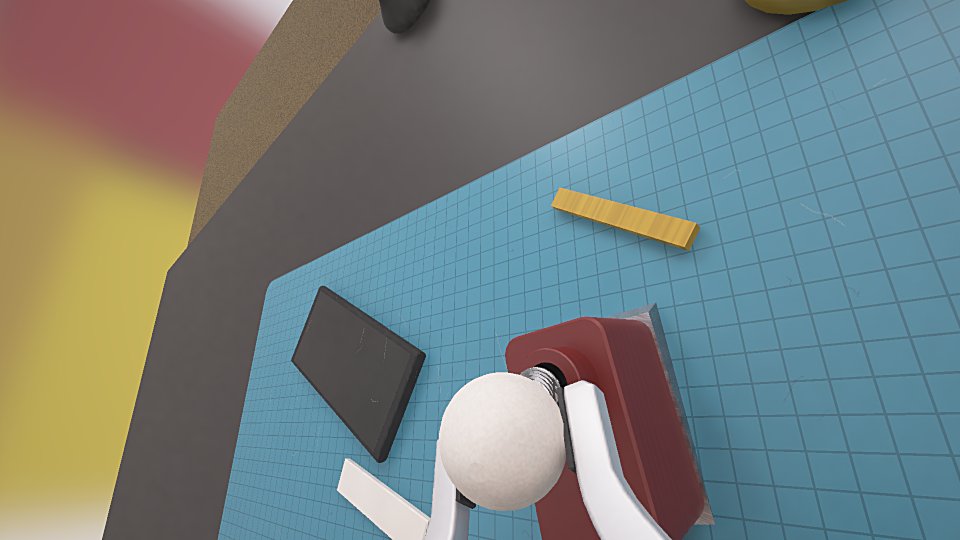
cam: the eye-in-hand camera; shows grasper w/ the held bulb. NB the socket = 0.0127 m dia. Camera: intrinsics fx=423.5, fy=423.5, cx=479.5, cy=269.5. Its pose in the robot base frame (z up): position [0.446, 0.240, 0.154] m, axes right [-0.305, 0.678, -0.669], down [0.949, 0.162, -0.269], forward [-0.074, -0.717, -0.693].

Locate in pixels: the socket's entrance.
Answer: [546, 386]
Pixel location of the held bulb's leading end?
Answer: [538, 388]
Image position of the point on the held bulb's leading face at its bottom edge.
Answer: [545, 409]
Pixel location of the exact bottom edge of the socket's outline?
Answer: [551, 411]
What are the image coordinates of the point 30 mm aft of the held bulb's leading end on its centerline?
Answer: [497, 445]
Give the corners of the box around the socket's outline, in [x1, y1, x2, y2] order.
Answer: [527, 362, 567, 411]
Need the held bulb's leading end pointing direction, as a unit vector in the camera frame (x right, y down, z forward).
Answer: [0.39, -0.11, 0.91]
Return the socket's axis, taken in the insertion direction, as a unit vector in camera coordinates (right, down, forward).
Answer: [0.65, 0.11, 0.75]
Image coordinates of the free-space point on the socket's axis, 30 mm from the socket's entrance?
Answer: [472, 399]
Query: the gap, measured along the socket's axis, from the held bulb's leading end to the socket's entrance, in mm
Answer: 4.1 mm
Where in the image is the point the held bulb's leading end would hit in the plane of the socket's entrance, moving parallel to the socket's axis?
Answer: [547, 386]
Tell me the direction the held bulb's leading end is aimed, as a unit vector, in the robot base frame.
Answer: [-0.30, -0.40, -0.87]
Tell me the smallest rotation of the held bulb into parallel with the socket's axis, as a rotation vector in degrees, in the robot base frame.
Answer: [19, -10, -2]
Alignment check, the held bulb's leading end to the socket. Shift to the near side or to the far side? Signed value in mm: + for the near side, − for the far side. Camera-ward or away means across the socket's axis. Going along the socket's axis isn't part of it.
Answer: -0.1
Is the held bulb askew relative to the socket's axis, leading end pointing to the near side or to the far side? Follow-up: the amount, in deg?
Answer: far side, 13°
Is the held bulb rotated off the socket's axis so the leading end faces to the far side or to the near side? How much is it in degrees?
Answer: far side, 13°
